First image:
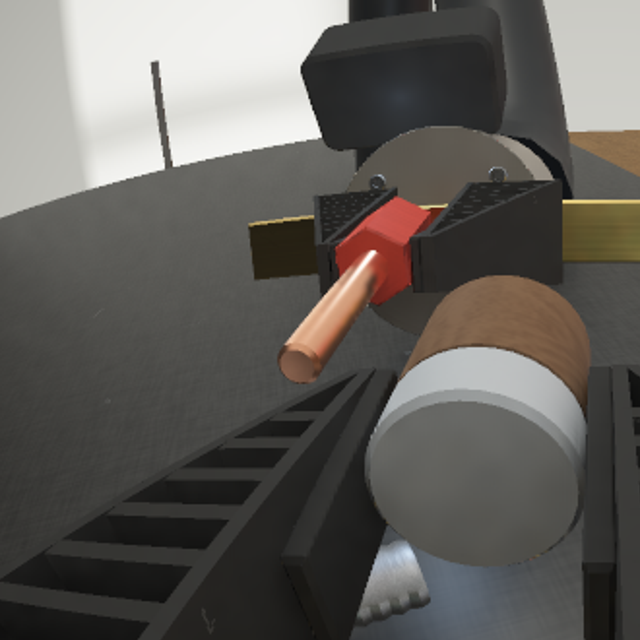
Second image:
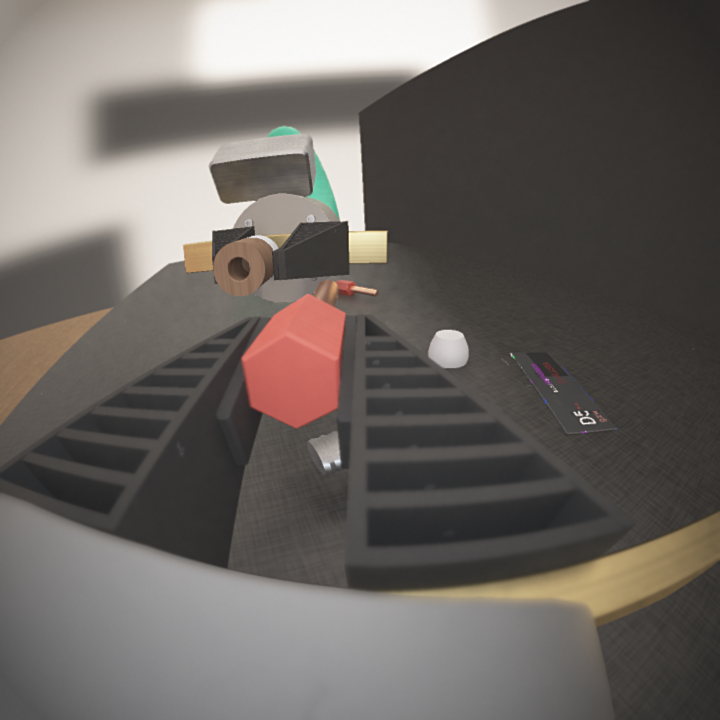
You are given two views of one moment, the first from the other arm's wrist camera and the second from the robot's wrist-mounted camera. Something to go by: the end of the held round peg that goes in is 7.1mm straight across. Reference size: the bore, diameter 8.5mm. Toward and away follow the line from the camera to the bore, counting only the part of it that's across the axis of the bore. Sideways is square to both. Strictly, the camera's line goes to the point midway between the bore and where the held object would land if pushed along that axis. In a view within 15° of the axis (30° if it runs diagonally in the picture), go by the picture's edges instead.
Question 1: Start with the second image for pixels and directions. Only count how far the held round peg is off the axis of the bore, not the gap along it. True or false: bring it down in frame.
False

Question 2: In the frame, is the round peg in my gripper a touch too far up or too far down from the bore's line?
down

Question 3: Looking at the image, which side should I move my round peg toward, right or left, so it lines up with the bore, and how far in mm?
Left, 33.2 mm

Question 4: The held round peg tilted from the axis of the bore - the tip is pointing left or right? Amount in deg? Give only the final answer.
0°
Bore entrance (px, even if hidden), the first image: (506, 353)
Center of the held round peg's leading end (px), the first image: (297, 366)
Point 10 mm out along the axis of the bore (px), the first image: (515, 318)
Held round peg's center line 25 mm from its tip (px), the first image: (348, 297)
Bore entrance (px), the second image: (238, 269)
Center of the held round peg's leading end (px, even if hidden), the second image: (328, 290)
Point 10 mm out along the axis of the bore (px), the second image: (228, 274)
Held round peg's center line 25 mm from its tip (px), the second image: (318, 312)
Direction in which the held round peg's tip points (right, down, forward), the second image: [0.00, -0.41, 0.91]
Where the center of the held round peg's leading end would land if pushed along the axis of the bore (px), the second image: (331, 283)
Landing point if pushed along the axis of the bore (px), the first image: (269, 405)
